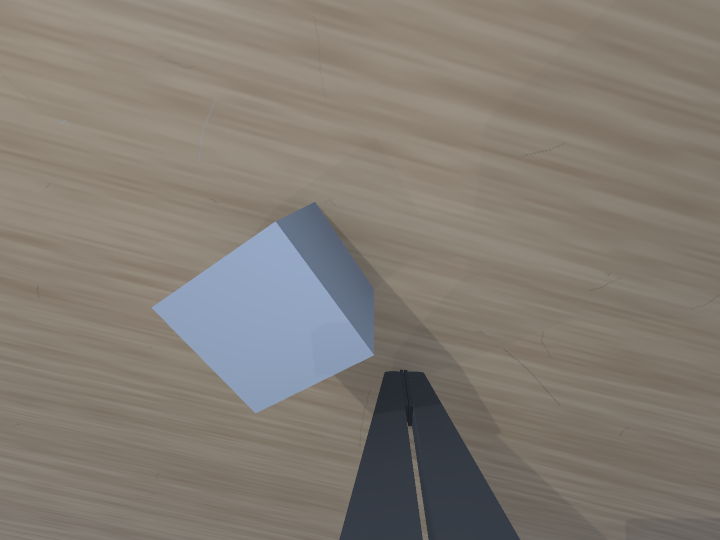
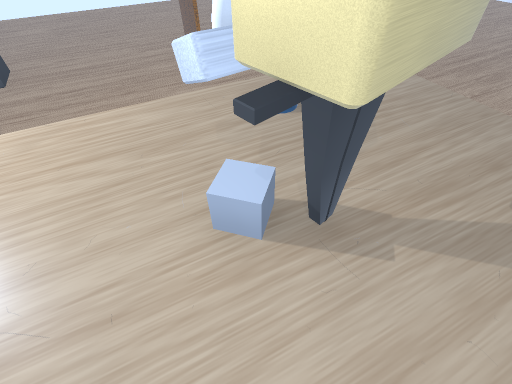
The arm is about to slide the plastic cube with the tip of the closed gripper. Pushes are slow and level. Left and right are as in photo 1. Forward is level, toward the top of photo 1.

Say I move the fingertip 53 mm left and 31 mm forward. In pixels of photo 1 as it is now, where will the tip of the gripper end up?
(249, 300)

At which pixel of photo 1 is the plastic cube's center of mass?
(288, 296)

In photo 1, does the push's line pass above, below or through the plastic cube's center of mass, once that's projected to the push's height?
Below it

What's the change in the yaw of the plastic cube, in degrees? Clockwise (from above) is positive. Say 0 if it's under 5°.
40

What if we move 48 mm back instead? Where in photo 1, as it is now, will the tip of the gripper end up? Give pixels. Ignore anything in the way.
(396, 468)

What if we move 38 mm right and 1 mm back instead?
(509, 386)

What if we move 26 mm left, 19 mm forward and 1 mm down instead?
(331, 330)
